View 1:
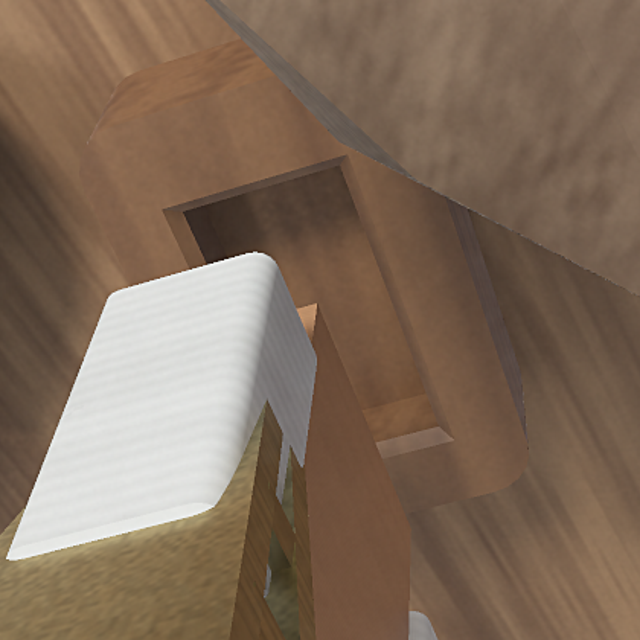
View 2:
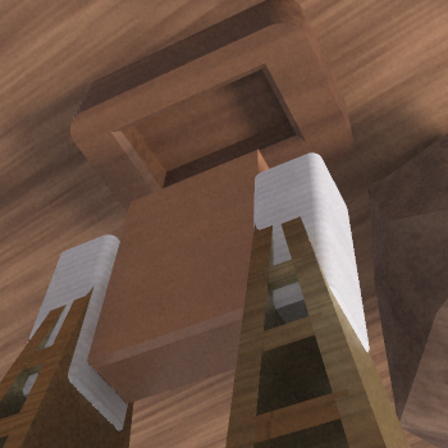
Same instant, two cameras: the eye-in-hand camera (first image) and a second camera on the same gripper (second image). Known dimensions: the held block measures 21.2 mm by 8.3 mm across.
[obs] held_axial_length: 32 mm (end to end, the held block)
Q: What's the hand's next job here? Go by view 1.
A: It's lined up and straight, so push it straight in.

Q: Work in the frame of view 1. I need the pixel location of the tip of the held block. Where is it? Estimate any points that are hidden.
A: [314, 430]

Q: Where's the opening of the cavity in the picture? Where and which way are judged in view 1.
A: [316, 331]

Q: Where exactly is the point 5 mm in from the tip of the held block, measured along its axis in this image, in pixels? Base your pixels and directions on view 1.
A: [310, 470]

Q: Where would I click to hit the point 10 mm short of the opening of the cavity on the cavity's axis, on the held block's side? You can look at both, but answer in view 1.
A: [307, 397]

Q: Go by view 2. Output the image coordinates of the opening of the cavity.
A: [208, 136]

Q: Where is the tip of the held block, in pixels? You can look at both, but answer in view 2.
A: [207, 194]

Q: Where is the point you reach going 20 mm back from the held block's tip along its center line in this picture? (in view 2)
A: [195, 285]

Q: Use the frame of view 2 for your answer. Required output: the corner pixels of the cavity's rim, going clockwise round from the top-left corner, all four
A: [120, 134], [261, 71], [296, 138], [161, 193]

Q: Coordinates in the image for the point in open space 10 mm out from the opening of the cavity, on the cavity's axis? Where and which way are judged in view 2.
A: [204, 169]

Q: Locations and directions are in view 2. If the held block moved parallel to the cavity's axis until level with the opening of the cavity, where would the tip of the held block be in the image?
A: [213, 141]

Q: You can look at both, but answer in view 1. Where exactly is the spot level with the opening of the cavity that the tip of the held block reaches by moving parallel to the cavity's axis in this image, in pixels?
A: [327, 325]
